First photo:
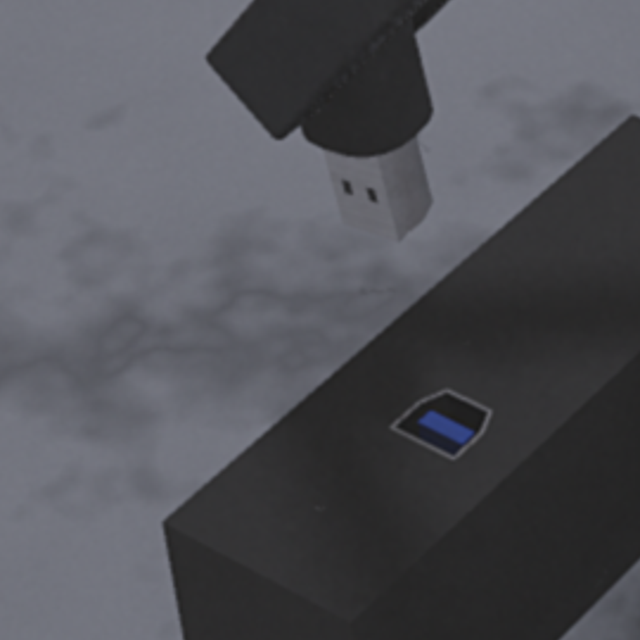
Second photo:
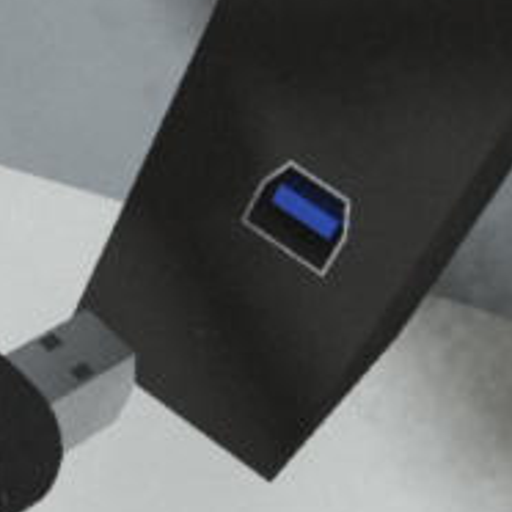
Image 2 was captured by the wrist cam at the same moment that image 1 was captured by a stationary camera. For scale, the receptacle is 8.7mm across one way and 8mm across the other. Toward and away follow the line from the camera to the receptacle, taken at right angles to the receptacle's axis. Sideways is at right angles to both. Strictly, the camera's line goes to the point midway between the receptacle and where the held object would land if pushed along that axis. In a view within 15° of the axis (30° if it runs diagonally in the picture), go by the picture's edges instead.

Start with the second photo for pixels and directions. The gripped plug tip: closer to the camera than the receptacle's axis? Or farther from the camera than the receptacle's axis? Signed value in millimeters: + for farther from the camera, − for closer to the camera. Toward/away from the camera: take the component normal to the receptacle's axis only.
2
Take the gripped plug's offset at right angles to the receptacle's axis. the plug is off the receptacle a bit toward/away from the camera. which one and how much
away, 2 mm
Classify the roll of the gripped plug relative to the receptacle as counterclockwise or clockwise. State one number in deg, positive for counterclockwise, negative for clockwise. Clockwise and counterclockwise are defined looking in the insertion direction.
0
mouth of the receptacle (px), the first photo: (445, 422)
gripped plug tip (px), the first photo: (392, 216)
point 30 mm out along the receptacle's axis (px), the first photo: (424, 218)
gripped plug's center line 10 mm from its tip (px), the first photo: (372, 139)
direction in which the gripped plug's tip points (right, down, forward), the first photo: [0.15, 0.79, 0.59]
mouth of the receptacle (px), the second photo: (300, 215)
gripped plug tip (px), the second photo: (98, 359)
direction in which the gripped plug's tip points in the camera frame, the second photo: [0.71, -0.39, 0.59]
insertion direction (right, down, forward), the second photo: [0.59, -0.48, 0.64]
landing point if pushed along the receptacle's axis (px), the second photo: (265, 207)
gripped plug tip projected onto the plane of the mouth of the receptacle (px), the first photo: (415, 418)
